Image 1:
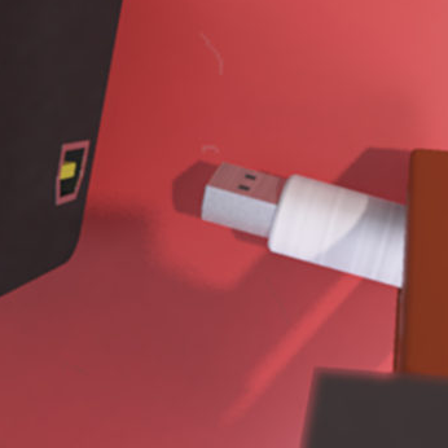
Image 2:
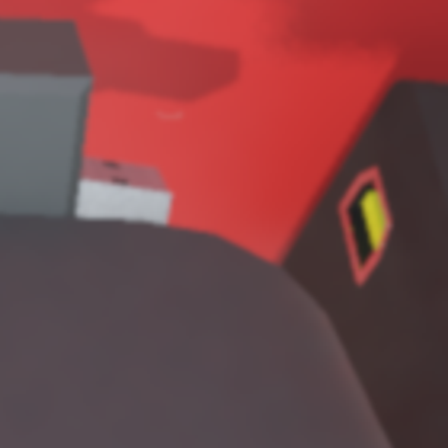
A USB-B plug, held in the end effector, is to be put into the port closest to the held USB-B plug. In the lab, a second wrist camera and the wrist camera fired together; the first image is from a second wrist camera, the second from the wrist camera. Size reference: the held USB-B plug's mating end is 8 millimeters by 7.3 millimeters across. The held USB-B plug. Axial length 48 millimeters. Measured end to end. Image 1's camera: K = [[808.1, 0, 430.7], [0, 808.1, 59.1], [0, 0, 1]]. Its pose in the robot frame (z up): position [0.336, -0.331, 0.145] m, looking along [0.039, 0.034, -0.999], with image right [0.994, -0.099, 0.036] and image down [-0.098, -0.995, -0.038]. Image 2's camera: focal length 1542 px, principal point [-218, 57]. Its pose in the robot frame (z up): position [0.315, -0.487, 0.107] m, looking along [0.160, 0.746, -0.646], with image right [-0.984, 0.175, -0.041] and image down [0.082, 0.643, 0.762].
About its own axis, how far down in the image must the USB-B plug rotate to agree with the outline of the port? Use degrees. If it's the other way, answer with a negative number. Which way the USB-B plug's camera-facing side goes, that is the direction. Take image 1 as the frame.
-24

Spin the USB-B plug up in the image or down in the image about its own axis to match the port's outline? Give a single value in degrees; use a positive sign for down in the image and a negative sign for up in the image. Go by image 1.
-24

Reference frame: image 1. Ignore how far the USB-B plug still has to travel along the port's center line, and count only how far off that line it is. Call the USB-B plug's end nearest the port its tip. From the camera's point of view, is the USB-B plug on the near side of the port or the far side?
The near side.

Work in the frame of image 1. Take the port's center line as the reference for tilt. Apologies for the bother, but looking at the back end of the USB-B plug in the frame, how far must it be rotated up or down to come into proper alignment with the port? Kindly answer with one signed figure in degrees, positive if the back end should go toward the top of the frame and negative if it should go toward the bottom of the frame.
+7°

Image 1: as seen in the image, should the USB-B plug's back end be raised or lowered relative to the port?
it should be raised.
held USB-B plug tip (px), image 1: [210, 191]
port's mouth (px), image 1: [71, 172]
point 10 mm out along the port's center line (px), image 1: [131, 181]
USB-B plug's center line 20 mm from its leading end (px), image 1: [326, 224]
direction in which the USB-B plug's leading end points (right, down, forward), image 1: [-0.96, -0.28, -0.02]
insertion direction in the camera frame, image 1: [-0.99, -0.16, -0.03]
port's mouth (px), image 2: [366, 220]
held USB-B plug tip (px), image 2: [155, 209]
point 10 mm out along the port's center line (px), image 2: [275, 213]
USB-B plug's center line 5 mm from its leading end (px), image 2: [111, 202]
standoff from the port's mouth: 23 mm
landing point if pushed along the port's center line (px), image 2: [365, 227]
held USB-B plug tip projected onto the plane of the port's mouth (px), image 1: [70, 169]
